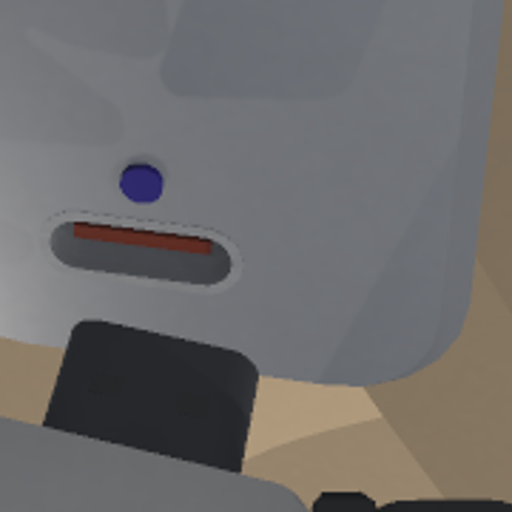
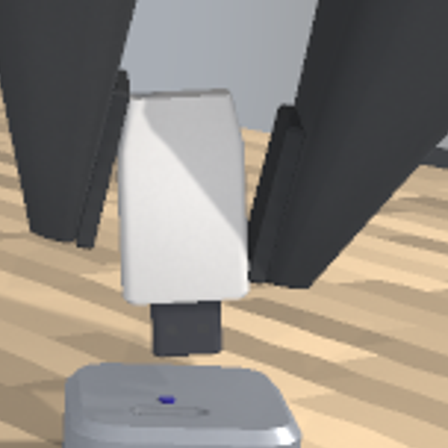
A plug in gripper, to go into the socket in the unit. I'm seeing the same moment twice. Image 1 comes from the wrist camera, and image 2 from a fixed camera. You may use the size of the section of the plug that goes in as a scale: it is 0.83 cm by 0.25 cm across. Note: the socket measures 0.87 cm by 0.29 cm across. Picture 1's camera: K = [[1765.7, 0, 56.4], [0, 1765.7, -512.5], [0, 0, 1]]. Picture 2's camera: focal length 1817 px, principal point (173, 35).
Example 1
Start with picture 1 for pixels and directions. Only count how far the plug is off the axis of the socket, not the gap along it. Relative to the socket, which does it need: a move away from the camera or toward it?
away
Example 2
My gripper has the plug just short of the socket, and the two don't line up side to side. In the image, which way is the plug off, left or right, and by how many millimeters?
Right, 1.8 mm
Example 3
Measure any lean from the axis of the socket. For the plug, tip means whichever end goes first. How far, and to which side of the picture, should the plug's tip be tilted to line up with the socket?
5.2° to the left
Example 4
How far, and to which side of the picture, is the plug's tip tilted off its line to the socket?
5.2° to the right
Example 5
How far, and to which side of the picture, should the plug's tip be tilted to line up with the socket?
5.2° to the left
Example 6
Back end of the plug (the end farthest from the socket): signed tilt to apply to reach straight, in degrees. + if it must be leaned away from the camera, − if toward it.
-3.5°
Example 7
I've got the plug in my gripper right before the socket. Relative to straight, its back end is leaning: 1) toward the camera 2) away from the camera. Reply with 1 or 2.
2
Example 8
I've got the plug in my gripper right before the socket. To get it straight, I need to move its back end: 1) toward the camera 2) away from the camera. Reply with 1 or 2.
1
